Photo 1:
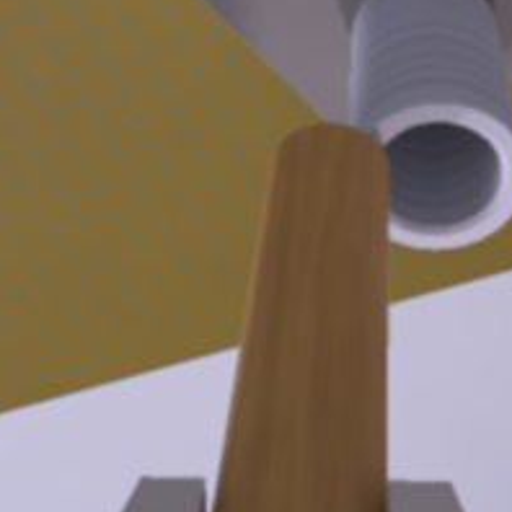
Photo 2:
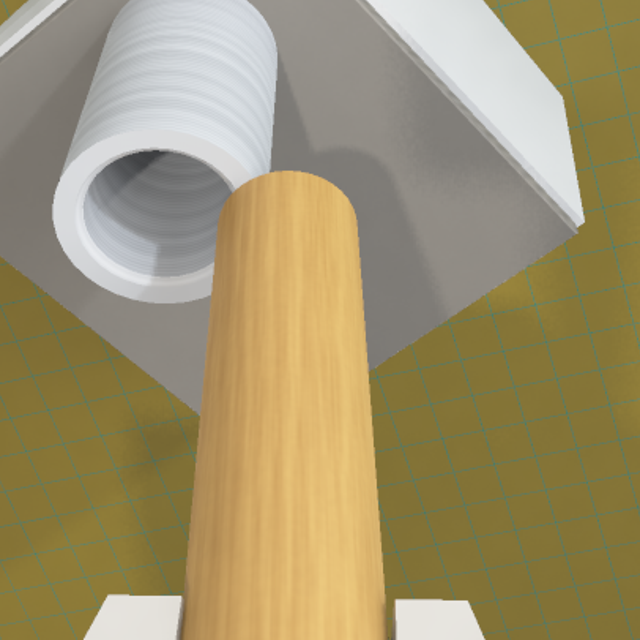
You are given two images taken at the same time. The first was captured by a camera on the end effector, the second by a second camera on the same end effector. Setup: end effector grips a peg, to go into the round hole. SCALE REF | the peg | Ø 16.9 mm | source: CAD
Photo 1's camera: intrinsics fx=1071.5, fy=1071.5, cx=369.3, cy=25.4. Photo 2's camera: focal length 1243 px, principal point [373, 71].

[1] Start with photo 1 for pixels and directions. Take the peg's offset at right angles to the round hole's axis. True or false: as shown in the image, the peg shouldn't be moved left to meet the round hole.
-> True

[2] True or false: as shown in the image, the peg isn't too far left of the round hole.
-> False

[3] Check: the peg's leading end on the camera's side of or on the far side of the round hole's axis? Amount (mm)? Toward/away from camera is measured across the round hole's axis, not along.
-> 1.9 mm to the camera's side

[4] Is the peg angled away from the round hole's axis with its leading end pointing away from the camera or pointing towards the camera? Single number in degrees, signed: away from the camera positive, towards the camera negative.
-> 0

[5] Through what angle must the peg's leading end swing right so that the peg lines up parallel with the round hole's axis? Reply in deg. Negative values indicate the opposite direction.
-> -1
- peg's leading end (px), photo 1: [330, 172]
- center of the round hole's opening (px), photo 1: [437, 179]
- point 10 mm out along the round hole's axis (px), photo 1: [441, 224]
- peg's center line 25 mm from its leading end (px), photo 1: [319, 296]
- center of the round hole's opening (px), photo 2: [160, 220]
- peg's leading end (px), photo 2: [287, 229]
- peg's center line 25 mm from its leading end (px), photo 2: [286, 372]
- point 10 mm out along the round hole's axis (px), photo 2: [149, 271]
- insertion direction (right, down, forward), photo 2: [-0.03, -0.48, 0.88]
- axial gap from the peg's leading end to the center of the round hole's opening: 0.3 mm
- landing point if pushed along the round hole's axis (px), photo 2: [287, 227]
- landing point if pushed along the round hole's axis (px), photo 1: [330, 170]

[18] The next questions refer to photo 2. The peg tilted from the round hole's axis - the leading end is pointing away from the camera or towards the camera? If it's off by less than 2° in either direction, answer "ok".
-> ok
